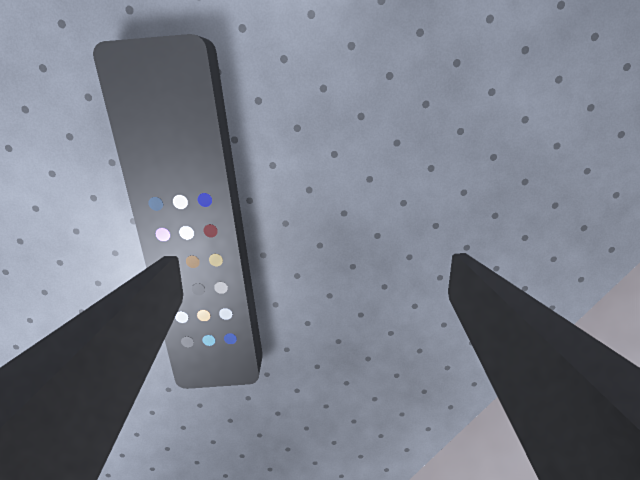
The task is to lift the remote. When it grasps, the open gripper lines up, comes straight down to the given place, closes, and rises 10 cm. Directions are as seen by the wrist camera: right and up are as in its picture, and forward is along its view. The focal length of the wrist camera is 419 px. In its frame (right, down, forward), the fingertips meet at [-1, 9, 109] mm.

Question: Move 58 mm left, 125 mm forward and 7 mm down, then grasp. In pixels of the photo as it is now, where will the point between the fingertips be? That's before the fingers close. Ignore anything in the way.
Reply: [214, 269]

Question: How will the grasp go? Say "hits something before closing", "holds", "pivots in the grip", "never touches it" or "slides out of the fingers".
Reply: holds

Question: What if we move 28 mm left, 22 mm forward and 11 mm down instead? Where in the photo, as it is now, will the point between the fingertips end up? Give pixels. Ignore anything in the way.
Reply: [226, 303]

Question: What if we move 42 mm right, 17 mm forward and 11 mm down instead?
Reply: [455, 307]

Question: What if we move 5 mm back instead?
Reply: [315, 277]

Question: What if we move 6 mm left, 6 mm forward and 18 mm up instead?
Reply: [294, 209]

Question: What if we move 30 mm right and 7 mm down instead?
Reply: [430, 304]

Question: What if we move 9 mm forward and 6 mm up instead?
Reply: [316, 253]
